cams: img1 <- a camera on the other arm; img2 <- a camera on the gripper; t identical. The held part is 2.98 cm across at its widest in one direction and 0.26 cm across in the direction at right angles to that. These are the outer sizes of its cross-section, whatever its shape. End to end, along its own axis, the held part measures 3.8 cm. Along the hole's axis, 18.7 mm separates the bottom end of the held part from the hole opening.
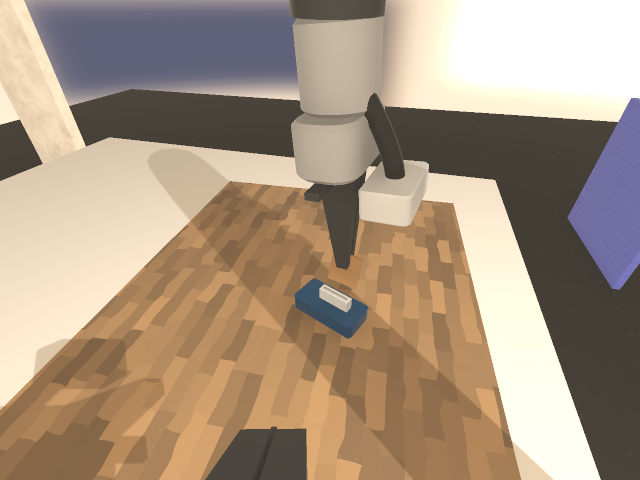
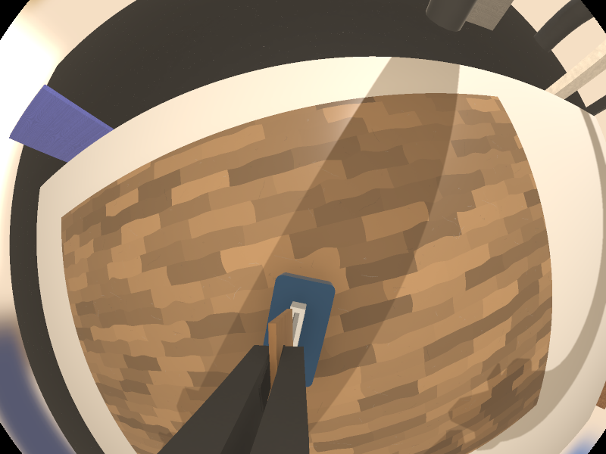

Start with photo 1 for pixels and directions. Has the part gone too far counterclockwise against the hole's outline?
Yes
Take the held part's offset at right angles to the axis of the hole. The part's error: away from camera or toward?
Toward the camera.
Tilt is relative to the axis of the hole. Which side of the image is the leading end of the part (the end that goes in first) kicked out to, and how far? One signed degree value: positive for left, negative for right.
7°
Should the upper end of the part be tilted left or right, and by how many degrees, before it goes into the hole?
Left, 7 degrees
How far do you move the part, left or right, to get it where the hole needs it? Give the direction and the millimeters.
5.9 mm left
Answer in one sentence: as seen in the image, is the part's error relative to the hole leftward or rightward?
Its error is rightward.
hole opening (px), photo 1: (335, 293)
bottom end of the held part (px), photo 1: (341, 282)
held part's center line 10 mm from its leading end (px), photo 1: (343, 275)
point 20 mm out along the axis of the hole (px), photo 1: (336, 279)
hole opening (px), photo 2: (291, 336)
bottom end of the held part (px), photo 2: (290, 338)
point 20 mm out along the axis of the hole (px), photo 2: (287, 351)
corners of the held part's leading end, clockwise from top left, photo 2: (287, 308), (292, 308), (293, 365), (288, 365)
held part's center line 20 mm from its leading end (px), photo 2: (282, 350)
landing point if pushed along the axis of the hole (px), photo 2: (293, 326)
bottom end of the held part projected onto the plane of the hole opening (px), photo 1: (340, 296)
